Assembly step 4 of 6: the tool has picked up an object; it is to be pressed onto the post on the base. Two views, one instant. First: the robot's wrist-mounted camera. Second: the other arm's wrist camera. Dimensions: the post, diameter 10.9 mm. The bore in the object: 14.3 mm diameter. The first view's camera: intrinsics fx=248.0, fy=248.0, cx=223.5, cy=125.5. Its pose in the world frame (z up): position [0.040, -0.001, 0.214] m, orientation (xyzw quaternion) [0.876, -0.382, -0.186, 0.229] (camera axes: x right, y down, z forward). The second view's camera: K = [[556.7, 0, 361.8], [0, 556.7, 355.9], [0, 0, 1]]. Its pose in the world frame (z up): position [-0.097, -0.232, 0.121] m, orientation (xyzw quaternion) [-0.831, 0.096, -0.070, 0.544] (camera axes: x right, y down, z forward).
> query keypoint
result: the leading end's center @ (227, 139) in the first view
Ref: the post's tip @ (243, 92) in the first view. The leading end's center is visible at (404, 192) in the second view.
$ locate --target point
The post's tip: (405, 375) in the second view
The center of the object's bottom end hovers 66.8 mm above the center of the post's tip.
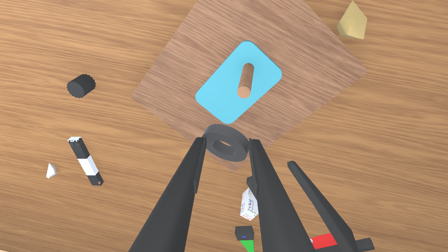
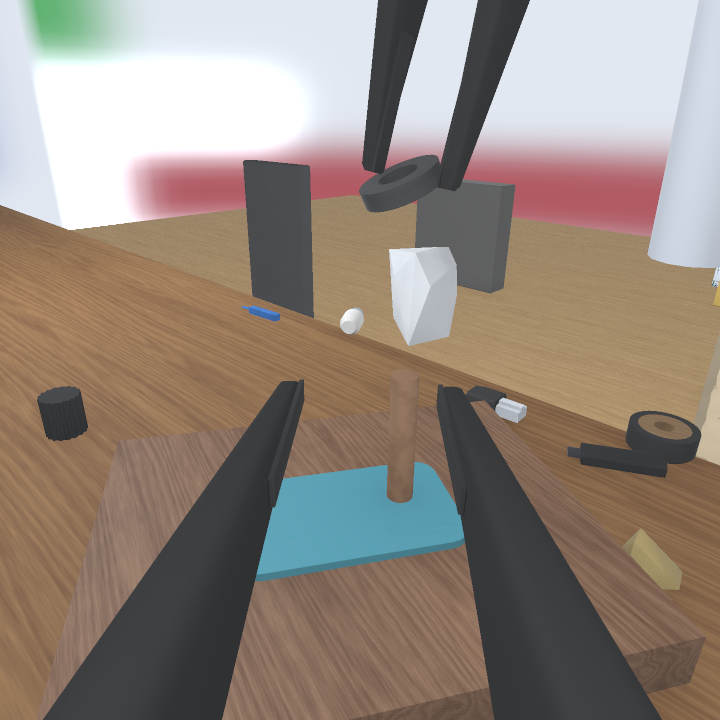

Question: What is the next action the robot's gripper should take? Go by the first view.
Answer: Tilt the object's rear end 10.9° right and 22.6° towards the camera, pivoting on its leading end. Shift the object 4 mm right. Then guide it straight on.
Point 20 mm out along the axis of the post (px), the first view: (241, 103)
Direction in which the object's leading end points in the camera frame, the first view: [0.38, -0.76, 0.53]
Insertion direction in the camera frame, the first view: [0.15, -0.54, 0.83]
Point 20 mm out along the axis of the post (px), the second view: (407, 325)
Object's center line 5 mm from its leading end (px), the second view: (399, 178)
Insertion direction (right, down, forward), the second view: [-0.01, 0.92, 0.40]
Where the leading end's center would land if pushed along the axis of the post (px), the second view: (397, 371)
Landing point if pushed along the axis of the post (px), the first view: (239, 91)
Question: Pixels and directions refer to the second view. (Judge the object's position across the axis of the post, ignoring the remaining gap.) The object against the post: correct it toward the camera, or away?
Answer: toward the camera
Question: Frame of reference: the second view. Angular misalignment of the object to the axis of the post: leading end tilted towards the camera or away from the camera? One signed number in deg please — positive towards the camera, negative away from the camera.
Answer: -10.4
